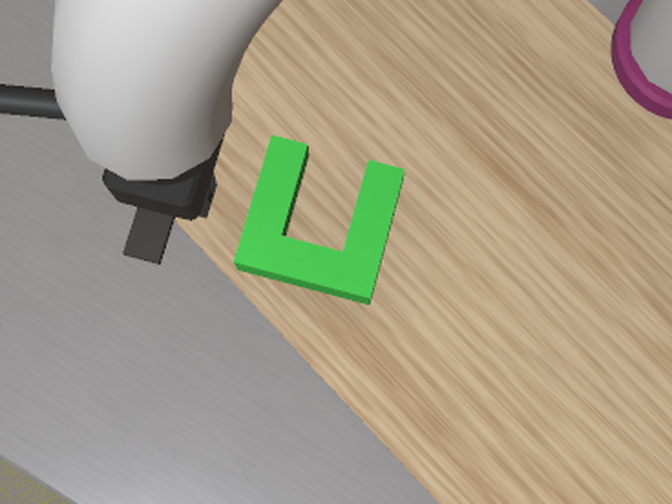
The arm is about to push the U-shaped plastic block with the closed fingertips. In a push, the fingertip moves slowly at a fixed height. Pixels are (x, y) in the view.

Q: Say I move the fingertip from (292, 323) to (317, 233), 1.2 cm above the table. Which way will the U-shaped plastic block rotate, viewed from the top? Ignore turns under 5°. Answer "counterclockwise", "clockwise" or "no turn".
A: no turn
